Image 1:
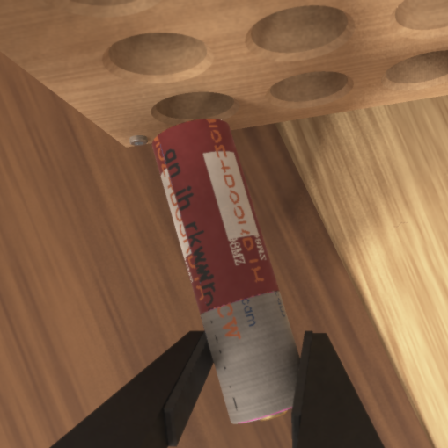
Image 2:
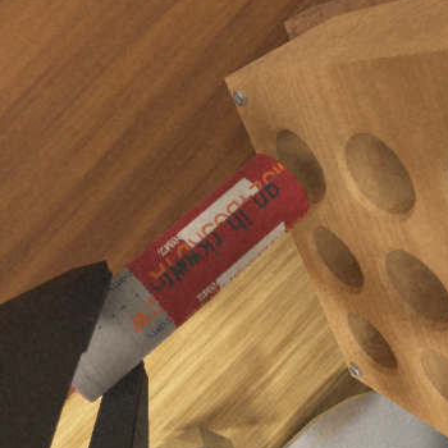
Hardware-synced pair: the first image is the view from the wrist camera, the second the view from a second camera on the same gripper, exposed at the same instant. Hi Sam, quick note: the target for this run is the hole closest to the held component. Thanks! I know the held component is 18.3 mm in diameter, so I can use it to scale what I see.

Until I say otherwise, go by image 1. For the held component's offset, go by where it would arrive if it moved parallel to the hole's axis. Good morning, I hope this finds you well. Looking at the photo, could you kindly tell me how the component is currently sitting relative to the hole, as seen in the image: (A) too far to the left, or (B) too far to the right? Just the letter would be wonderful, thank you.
A
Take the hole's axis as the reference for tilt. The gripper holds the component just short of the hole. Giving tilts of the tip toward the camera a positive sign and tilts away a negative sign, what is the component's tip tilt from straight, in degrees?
-2°
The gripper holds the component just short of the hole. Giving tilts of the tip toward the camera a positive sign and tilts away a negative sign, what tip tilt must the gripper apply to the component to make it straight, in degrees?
+2°
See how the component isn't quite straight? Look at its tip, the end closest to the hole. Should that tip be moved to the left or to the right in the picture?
Right
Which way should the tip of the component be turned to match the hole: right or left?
Right
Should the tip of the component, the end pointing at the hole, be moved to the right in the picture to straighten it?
Yes
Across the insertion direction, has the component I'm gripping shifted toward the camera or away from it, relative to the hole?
It has shifted toward the camera.
